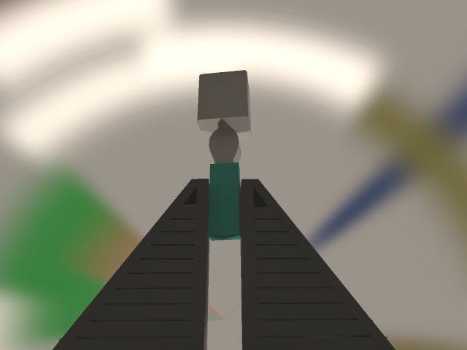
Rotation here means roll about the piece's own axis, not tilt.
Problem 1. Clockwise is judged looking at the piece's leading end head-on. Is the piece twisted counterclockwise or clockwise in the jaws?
clockwise

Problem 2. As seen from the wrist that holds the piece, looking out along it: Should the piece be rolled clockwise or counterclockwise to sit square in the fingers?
clockwise
